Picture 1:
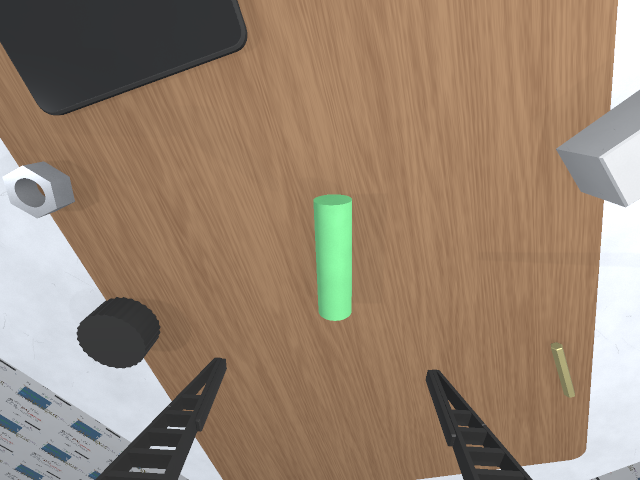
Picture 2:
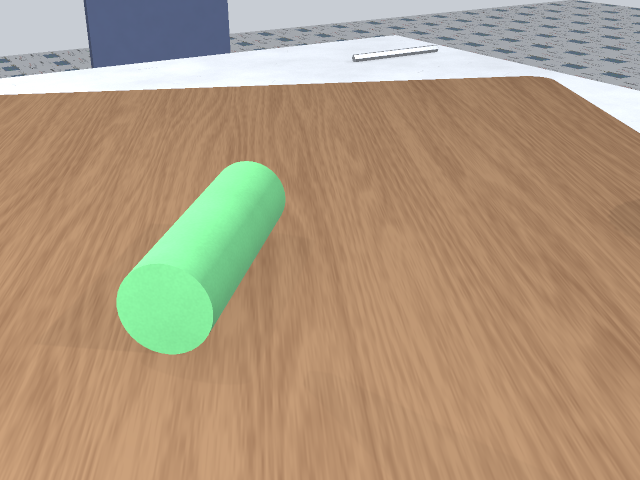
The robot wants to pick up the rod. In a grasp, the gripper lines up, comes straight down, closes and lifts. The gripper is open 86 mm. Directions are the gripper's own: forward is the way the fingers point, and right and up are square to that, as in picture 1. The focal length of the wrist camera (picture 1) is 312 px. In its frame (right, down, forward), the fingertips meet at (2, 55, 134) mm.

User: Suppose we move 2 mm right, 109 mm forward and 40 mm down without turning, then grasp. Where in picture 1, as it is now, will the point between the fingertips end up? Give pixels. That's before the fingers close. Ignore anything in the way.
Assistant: (328, 300)

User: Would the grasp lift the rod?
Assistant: Yes
